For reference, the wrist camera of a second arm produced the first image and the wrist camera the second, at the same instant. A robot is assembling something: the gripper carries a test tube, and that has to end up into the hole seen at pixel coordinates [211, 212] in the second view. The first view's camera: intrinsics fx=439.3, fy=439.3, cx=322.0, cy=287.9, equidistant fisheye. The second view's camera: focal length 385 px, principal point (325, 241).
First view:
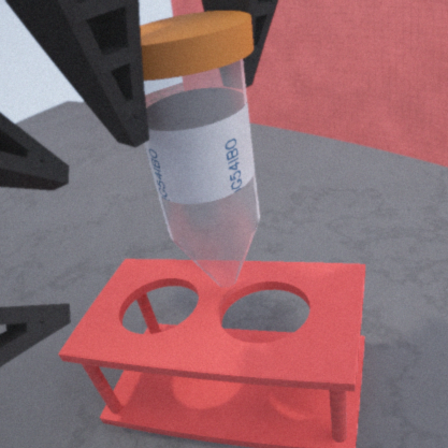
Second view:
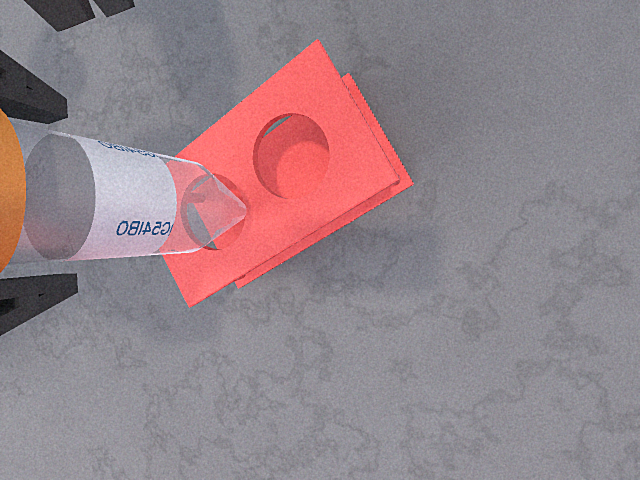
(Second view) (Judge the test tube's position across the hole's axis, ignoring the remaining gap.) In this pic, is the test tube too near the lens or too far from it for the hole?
Too near
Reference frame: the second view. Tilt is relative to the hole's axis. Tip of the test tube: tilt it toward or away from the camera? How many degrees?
Away, 6.3°
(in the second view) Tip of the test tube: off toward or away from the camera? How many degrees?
Toward, 6.3°
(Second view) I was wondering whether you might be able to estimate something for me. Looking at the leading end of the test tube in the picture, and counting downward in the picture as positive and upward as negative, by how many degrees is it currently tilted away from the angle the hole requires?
+4.4°
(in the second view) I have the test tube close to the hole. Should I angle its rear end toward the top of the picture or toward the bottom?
Bottom
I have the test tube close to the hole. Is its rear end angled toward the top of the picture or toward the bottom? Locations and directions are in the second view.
Top
